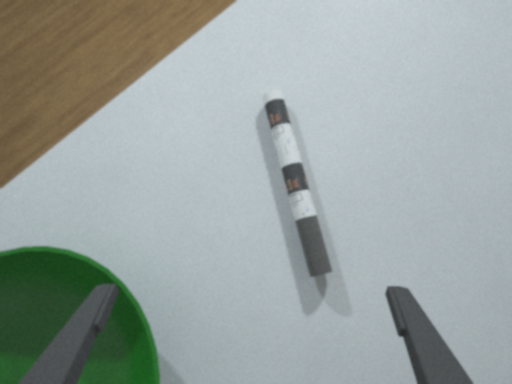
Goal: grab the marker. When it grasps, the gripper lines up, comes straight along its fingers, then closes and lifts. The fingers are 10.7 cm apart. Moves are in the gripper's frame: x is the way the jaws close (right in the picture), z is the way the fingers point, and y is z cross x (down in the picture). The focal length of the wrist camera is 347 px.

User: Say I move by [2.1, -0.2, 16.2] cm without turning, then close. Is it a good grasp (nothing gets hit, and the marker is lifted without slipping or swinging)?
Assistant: Yes.

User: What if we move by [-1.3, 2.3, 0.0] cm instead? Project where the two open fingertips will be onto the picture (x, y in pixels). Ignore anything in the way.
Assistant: [104, 319] and [346, 322]

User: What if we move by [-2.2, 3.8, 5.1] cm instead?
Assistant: [128, 257] and [310, 257]
